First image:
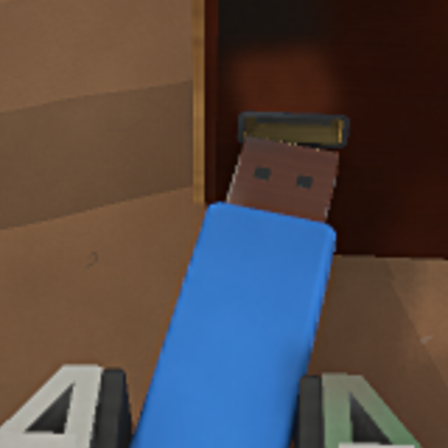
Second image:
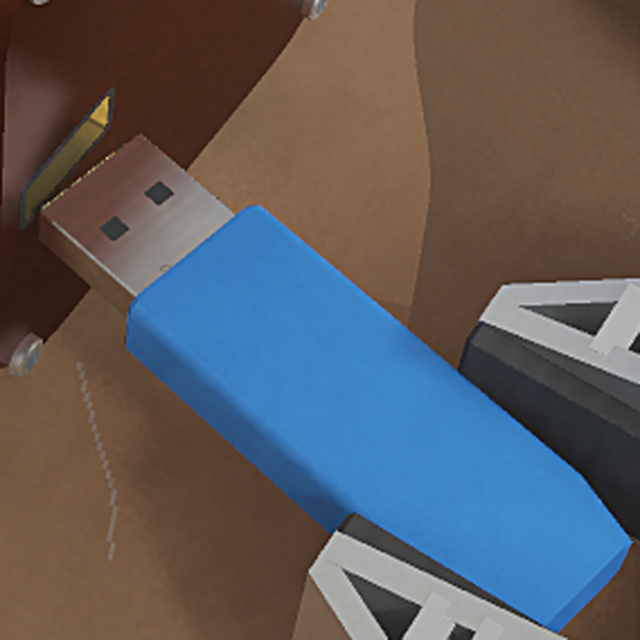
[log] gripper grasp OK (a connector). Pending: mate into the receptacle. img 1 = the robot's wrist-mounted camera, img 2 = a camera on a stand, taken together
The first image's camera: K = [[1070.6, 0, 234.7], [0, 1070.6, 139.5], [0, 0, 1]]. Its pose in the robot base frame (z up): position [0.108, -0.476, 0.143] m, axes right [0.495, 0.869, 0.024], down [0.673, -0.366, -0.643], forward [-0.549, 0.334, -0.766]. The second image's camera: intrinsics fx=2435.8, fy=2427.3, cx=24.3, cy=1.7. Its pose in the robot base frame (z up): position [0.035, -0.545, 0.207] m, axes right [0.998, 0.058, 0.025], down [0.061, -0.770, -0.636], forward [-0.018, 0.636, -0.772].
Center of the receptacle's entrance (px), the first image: (293, 130)
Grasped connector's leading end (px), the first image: (292, 154)
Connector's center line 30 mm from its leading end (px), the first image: (235, 359)
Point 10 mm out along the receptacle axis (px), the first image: (293, 192)
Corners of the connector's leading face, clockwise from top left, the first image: (246, 133), (339, 151), (337, 174), (245, 156)
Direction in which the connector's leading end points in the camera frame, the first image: [0.24, -0.74, 0.62]
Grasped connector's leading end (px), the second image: (88, 184)
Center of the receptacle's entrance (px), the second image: (67, 157)
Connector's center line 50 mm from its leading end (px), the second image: (546, 585)
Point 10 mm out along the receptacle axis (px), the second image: (166, 214)
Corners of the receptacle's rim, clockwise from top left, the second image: (109, 93), (106, 127), (24, 222), (26, 189)
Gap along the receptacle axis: 2.3 mm
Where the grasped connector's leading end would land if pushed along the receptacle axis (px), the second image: (66, 171)
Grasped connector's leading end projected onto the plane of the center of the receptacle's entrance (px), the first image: (292, 140)
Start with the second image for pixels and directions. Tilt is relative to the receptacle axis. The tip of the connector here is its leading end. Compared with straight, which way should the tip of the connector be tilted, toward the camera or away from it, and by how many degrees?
Toward the camera, 6°
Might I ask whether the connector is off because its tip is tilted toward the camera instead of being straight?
No
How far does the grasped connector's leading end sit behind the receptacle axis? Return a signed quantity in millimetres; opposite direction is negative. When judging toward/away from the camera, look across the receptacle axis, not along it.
1.8
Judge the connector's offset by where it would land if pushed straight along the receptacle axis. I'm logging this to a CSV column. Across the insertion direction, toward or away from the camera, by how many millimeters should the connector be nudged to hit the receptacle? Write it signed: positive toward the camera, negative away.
1.8
